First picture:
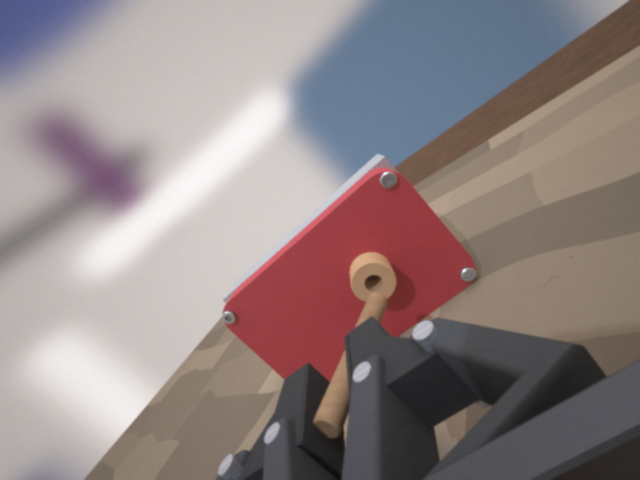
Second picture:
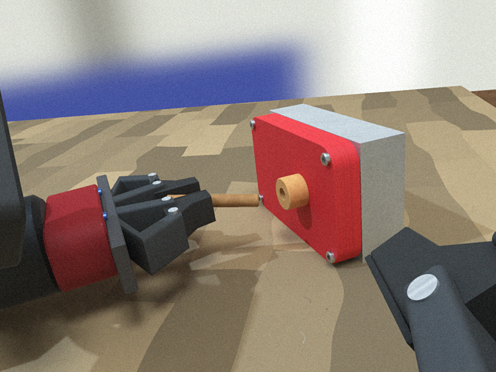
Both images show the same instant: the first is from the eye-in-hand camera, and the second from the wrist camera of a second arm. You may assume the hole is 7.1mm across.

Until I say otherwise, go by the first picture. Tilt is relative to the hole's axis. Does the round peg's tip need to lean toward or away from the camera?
It needs to lean away from the camera.
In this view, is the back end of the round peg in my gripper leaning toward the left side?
Yes
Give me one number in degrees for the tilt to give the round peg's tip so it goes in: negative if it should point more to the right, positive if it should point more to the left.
+22.8°
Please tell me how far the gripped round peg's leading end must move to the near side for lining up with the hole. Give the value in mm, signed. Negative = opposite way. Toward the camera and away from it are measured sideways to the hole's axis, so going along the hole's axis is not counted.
0.0
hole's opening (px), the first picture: [373, 283]
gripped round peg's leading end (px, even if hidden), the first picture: [378, 299]
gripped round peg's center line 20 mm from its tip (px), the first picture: [362, 340]
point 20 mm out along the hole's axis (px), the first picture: [380, 308]
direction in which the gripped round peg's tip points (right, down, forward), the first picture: [0.39, -0.45, 0.80]
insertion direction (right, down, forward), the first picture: [0.05, -0.30, 0.95]
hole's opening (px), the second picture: [282, 194]
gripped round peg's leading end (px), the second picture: [258, 200]
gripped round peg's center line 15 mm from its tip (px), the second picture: [230, 200]
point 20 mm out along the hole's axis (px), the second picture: [247, 203]
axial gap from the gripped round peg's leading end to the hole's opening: 13.7 mm
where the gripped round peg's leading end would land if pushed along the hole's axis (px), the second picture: [282, 194]
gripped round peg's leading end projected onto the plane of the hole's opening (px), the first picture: [373, 283]
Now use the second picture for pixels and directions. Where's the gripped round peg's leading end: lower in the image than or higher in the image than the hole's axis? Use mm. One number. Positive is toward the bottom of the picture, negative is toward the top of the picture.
0.0
